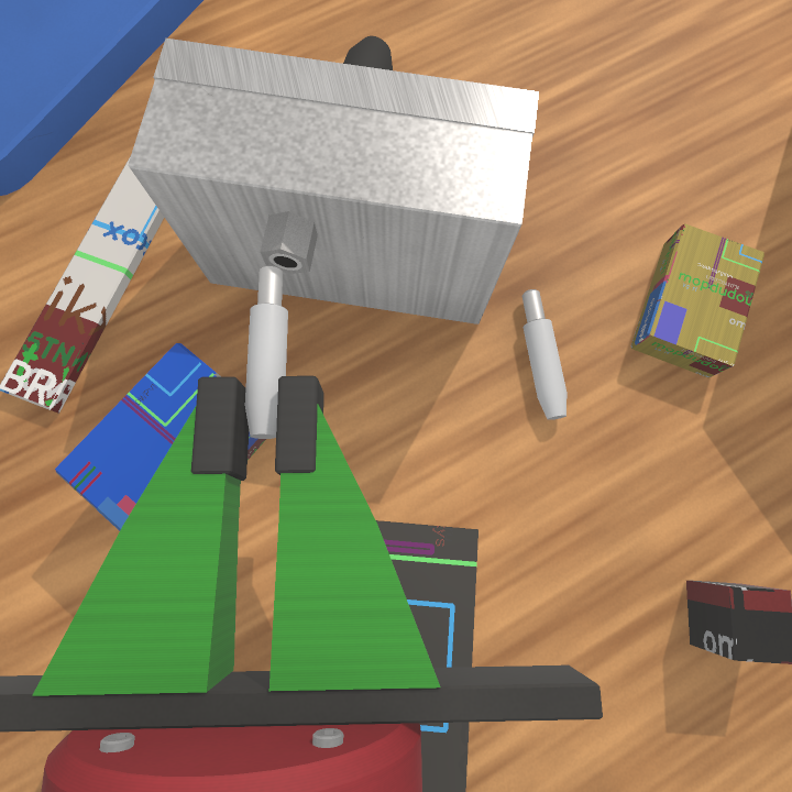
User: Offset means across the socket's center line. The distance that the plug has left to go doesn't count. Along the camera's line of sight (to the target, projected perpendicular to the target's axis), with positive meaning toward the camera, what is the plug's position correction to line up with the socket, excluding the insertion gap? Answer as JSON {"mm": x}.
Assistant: {"mm": 1.3}
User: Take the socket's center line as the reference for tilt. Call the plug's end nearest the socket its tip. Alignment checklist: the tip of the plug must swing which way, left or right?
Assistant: right
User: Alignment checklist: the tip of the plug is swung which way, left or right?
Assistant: left
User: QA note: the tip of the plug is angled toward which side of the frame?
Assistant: Left
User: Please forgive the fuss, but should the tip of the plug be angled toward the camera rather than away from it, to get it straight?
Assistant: Yes
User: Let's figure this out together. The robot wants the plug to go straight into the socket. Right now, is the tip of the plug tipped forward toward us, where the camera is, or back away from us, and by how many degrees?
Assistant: Back away from us, 4 degrees.
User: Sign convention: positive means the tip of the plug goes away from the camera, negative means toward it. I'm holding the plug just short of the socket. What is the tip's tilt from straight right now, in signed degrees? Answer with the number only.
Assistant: 4
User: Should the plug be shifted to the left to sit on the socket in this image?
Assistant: No
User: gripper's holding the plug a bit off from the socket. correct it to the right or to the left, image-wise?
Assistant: to the right
